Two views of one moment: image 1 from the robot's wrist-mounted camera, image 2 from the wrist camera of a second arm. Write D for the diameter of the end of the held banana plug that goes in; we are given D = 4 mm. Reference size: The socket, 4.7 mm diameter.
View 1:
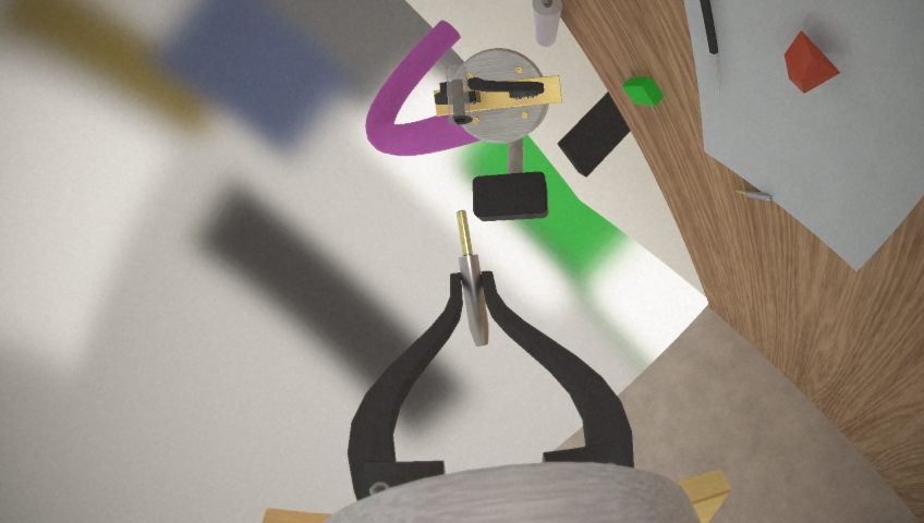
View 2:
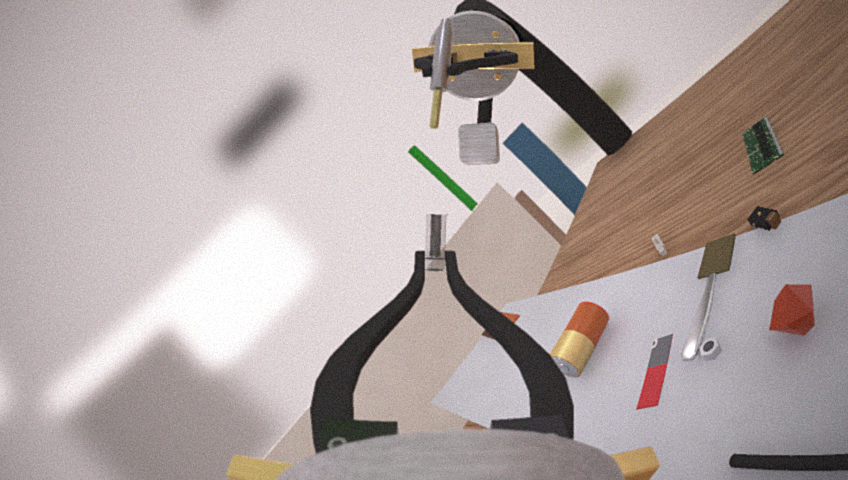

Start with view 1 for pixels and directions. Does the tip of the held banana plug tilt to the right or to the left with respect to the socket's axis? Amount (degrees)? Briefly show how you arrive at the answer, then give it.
Tip at (460, 210)
50 mm back along its center line: (480, 337)
If it were straight, that would be at (469, 338)
The difference has a component of 11.8 px to the right
At about 2.57 px/mm, that's 11.8 / 2.57 = 4.6 mm
Its rear end leans asin(4.6 / 50) = 5° that way, so its tip points to the left
Answer: left, 5°
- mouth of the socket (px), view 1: (459, 120)
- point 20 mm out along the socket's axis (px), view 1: (463, 166)
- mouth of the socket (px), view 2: (436, 214)
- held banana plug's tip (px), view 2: (433, 128)
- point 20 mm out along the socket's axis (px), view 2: (437, 168)
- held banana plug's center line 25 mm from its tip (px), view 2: (440, 74)
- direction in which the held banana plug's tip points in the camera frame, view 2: [-0.12, 0.99, 0.09]
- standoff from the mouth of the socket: 37.2 mm
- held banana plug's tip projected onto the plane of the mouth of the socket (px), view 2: (431, 214)
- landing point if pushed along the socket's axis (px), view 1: (455, 121)
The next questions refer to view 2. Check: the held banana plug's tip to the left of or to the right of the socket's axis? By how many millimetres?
left, 2.3 mm
